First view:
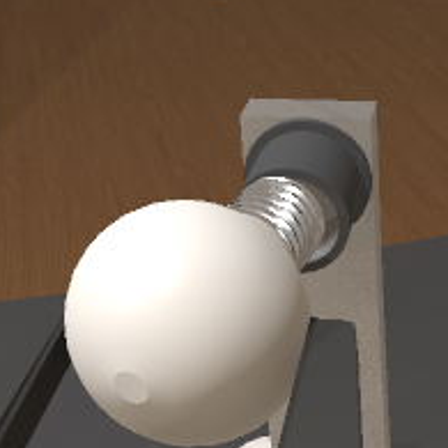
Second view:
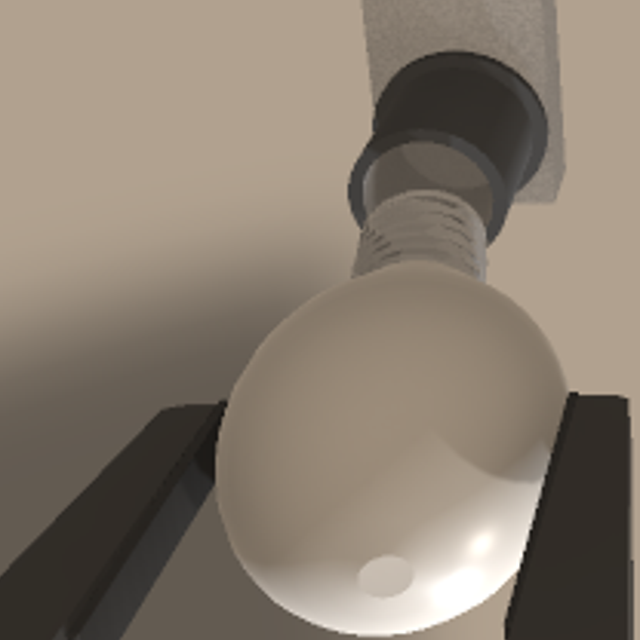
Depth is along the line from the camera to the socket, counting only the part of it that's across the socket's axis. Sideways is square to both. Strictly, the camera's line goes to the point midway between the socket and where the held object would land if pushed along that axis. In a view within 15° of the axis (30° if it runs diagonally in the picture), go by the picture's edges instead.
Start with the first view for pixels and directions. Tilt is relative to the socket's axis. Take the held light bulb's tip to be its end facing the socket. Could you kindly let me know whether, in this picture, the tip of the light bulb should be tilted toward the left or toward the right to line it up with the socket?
The tip should be tilted toward the left.

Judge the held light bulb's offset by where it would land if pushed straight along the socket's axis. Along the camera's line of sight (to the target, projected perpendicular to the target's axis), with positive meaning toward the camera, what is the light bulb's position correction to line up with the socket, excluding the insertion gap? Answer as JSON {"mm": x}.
{"mm": -2.9}

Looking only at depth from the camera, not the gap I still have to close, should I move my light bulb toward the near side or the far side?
Toward the far side.

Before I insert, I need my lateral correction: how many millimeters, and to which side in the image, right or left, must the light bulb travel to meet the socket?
1.7 mm, right
